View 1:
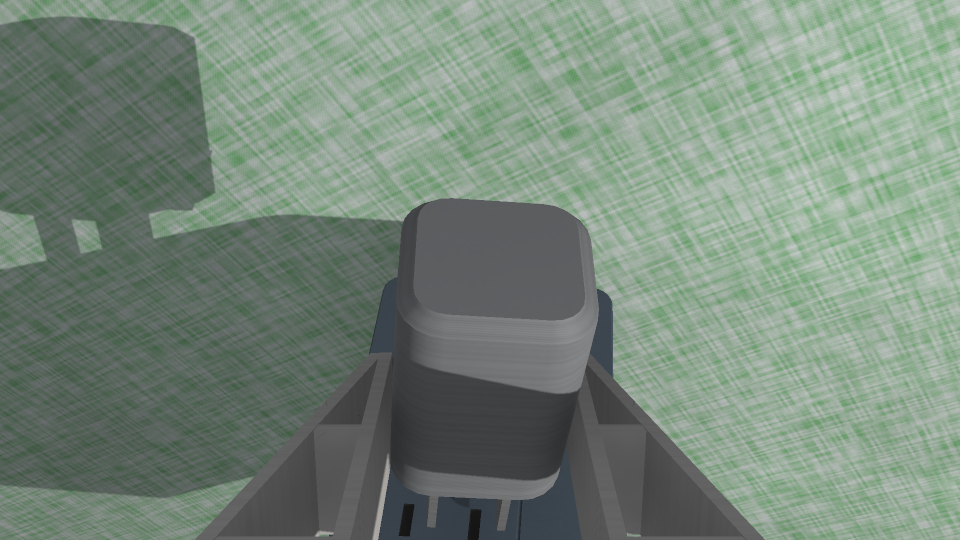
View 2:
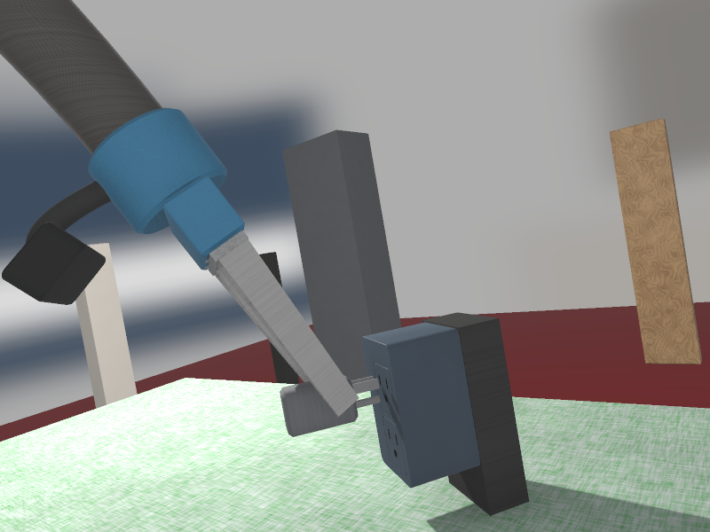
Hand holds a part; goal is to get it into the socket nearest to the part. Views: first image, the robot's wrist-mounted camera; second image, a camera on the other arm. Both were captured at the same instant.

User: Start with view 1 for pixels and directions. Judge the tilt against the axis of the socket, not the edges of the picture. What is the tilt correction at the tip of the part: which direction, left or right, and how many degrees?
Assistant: Right, 5°
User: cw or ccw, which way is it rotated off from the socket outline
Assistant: ccw
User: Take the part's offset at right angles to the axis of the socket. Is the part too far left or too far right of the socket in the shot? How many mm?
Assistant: Right, 4.3 mm
